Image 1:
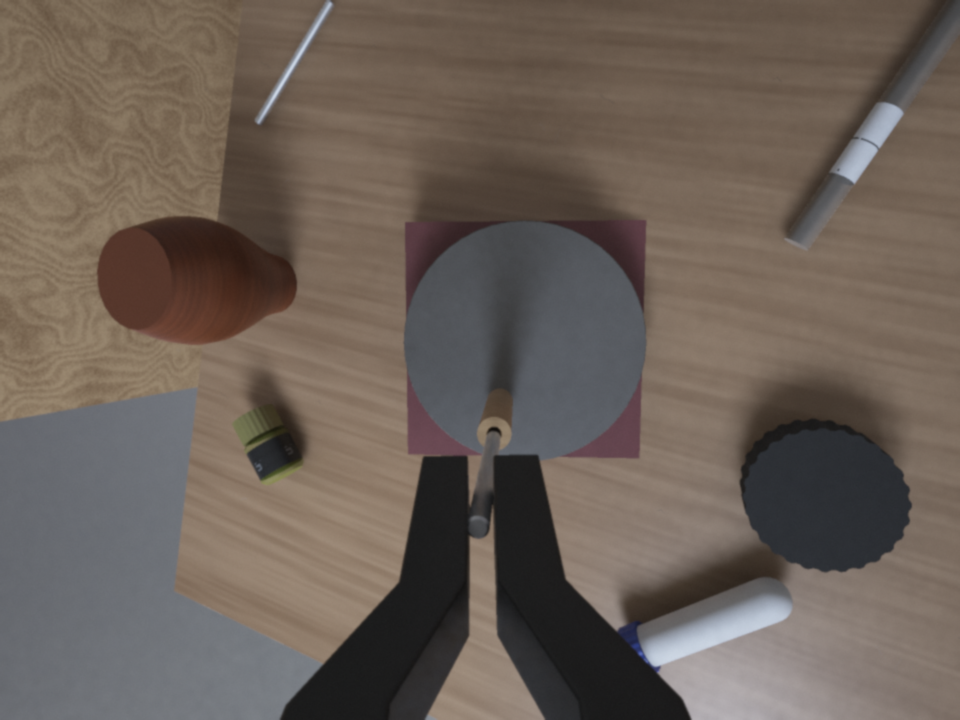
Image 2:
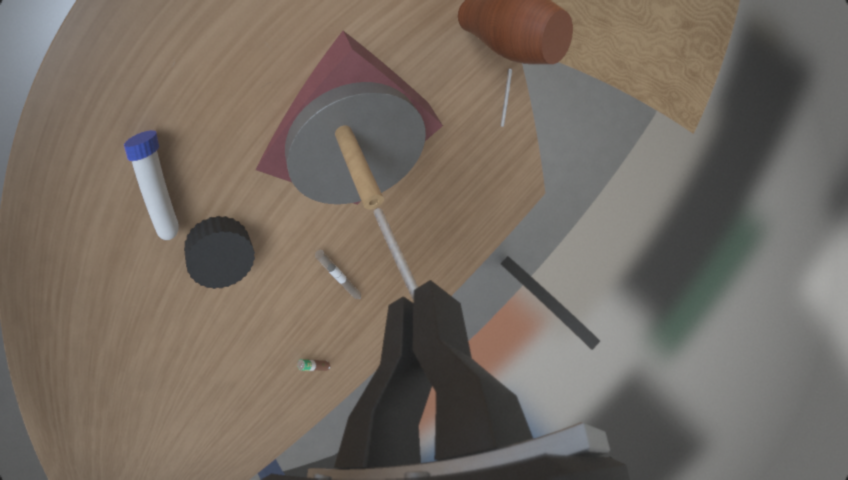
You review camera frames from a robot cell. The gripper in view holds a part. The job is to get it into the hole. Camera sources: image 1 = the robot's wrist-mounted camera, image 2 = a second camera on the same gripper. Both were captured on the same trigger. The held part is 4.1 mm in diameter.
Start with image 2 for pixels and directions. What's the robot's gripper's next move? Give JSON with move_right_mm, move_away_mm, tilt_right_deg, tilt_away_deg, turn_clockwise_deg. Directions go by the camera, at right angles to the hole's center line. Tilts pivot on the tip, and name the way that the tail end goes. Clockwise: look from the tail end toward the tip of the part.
{"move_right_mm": 0.0, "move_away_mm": 0.1, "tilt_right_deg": 0, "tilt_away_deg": 0, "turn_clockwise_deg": 0}
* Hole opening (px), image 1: [494, 433]
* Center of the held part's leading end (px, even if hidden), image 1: [493, 438]
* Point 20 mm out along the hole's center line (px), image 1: [491, 451]
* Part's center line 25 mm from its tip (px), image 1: [489, 463]
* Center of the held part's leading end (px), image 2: [377, 210]
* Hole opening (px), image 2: [373, 202]
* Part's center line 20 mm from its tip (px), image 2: [393, 246]
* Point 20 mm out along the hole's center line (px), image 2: [389, 237]
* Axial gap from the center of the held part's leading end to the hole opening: 5.0 mm
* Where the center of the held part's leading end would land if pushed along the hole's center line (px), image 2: [373, 202]
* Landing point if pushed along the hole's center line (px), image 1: [494, 434]
